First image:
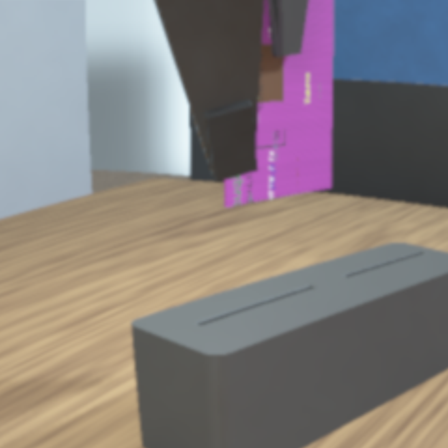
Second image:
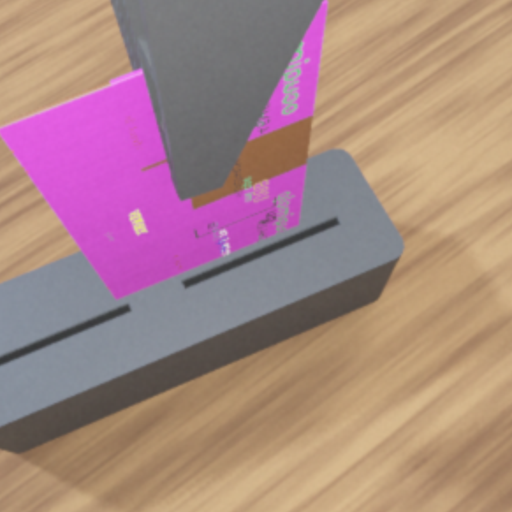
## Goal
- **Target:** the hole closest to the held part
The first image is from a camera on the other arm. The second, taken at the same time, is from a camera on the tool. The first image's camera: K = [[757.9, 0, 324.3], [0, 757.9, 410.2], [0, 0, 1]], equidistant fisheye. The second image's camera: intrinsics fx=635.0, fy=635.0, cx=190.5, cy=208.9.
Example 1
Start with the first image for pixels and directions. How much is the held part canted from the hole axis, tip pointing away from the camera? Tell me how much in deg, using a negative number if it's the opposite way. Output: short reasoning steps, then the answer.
If it were straight, the held part would be seen about 80° from end-on
It's seen about 80° from end-on
Its top leans 80 - 80 = 0°
=> 0

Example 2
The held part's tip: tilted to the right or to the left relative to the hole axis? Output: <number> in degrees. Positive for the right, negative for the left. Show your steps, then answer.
Tip at (281, 196)
50 mm back along its center line: (281, 57)
If it were straight, that would be at (283, 57)
The difference has a component of 1.8 px to the left
At about 2.92 px/mm, that's 1.8 / 2.92 = 0.6 mm
Its top leans asin(0.6 / 50) = 1° that way, so its tip points to the right
=> +1

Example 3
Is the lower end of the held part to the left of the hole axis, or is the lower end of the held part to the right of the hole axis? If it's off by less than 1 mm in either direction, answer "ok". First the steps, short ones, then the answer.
Tip at (281, 196), hole at (259, 303)
Gap along the axis ≈ 33.5 mm
Pushed straight in, it lands at (280, 285)
Its miss has a component of 21.0 px to the right
Scale that way ≈ 2.8 px/mm
Offset = 21.0 / 2.8 = 7.5 mm
=> Right

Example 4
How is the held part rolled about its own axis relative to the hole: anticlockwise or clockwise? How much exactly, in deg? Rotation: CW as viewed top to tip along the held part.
0 deg

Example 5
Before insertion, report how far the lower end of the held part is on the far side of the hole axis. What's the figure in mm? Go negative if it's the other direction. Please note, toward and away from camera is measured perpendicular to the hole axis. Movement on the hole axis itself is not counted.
+20.5

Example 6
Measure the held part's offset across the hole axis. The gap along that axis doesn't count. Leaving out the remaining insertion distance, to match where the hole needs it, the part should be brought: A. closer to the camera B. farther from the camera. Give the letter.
A
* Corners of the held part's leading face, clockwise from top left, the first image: (227, 206), (326, 188), (328, 188), (229, 207)
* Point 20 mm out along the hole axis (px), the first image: (259, 247)
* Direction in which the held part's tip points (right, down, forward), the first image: [-0.01, 0.90, 0.44]
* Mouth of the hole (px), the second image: (261, 252)
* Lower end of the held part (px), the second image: (207, 260)
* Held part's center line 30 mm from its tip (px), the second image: (197, 215)
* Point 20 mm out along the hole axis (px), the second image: (261, 226)
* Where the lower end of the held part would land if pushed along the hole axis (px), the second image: (216, 299)
